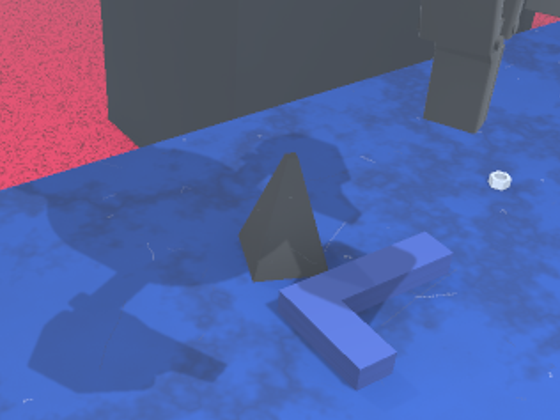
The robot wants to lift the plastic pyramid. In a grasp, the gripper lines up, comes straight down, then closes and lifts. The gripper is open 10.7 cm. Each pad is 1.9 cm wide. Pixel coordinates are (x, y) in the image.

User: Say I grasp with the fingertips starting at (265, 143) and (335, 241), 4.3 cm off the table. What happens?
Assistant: It's held firmly, and lifts cleanly.
